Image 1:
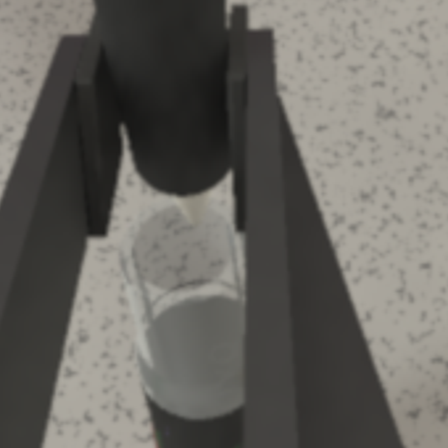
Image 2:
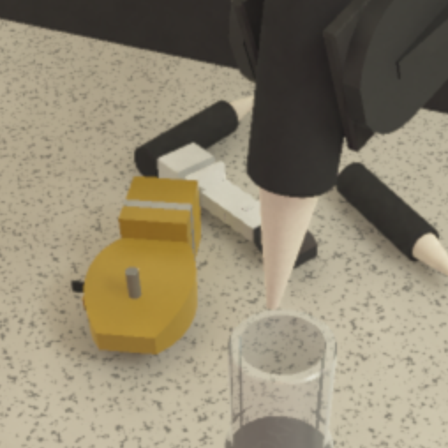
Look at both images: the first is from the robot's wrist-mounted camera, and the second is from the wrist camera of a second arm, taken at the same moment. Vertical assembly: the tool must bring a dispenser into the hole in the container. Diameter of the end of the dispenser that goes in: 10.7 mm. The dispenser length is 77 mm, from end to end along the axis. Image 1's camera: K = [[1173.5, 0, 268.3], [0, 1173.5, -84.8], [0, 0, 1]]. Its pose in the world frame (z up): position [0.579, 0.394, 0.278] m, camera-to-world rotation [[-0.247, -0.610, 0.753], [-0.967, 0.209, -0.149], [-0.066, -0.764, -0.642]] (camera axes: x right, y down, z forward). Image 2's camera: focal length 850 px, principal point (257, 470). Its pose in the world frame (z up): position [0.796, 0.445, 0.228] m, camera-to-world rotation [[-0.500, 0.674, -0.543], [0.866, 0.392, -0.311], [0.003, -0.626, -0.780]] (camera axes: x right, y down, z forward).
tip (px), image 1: (196, 219)
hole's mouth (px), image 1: (182, 246)
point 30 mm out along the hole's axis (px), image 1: (159, 124)
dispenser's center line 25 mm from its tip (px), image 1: (184, 145)
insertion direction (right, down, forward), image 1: [0.07, 0.76, 0.64]
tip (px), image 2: (272, 306)
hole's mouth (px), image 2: (282, 343)
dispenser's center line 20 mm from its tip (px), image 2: (287, 202)
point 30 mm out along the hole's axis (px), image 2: (287, 204)
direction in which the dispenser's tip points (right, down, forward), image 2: [-0.12, 0.75, 0.65]
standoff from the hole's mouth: 7.1 mm
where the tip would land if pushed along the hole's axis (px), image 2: (271, 336)
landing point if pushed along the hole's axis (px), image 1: (201, 245)
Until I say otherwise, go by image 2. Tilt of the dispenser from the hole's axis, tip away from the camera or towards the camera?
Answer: towards
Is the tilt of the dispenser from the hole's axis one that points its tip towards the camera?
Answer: yes
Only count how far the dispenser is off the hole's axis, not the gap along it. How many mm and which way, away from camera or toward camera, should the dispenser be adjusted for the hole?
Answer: 2.1 mm toward the camera.
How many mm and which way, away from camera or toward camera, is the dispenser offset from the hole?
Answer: 2.1 mm away from the camera.
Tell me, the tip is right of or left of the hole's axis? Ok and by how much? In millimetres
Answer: 2.1 mm left
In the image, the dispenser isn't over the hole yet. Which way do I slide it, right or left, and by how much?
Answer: Right, 2.1 mm
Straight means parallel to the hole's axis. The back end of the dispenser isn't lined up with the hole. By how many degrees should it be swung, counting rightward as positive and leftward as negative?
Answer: -6°
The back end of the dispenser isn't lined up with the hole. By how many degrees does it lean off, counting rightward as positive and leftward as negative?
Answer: +6°
